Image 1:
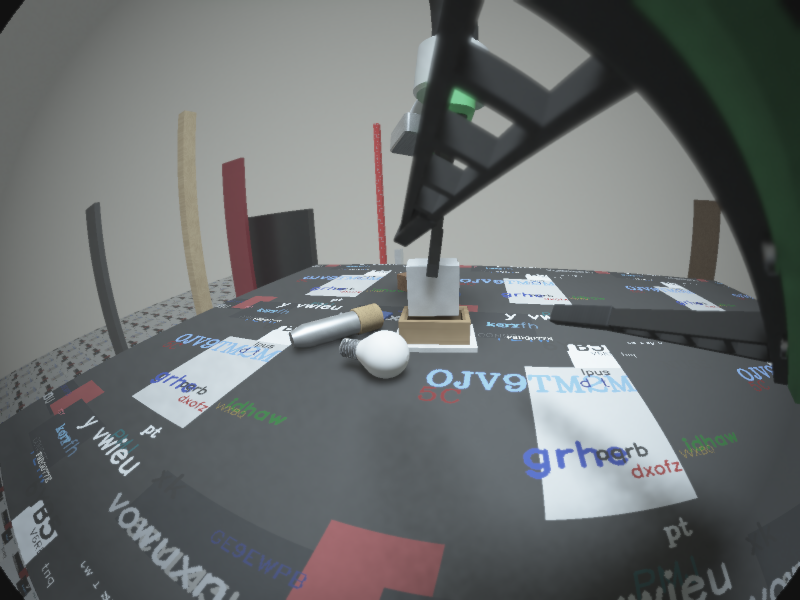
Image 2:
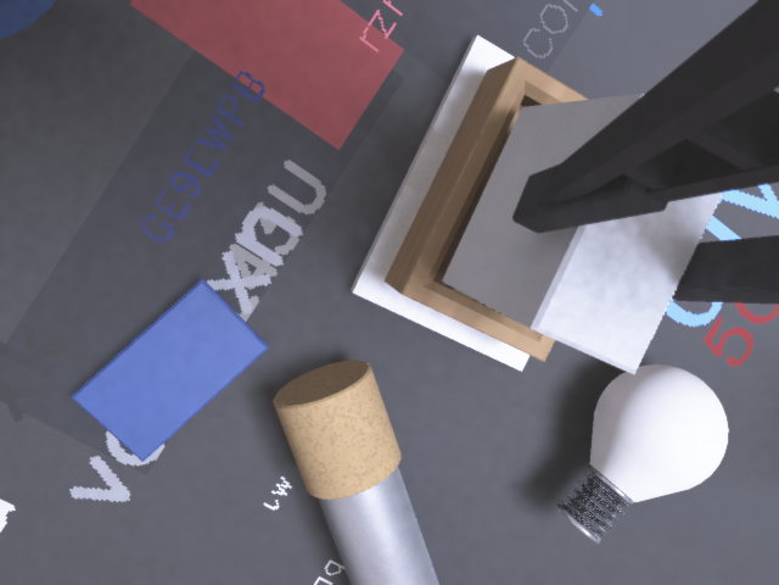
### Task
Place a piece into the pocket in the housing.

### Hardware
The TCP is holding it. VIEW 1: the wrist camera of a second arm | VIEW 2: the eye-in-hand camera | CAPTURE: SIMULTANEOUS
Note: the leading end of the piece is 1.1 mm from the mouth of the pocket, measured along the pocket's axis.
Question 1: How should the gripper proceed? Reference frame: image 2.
Swing the piece's tail end 4° towards the camera, pivoting on its leading end. Shift the piece 2.9 mm away from the camera. Then push it straight in.
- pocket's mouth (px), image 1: x=435, y=313
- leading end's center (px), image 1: x=433, y=311
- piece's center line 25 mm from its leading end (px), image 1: x=433, y=282
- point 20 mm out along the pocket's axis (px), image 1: x=434, y=290
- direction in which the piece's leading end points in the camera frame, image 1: [0.06, 0.93, 0.37]
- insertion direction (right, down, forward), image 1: [0.04, 0.95, 0.30]
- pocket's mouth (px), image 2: x=532, y=215
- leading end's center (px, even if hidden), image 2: x=522, y=215
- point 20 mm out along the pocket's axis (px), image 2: x=573, y=221
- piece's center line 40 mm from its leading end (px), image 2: x=631, y=238
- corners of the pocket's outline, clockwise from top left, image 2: x=528, y=93, x=627, y=151, x=536, y=331, x=435, y=282
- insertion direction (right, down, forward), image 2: [-0.20, -0.16, 0.97]
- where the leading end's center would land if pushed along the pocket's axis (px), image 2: x=520, y=215
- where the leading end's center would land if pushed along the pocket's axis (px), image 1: x=433, y=312
